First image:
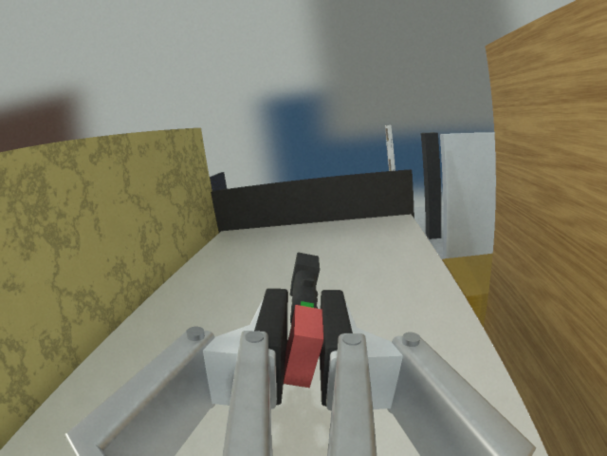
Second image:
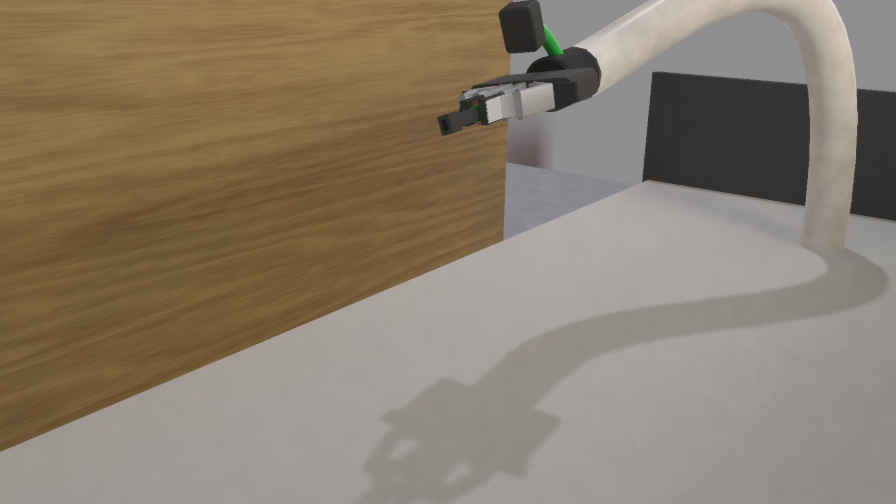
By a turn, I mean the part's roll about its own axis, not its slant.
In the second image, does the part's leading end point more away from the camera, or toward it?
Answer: toward

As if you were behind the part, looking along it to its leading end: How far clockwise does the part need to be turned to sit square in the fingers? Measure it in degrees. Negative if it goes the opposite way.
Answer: -10

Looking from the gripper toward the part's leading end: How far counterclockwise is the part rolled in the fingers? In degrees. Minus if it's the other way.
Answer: -10

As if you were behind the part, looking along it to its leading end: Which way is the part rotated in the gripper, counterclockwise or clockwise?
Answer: clockwise
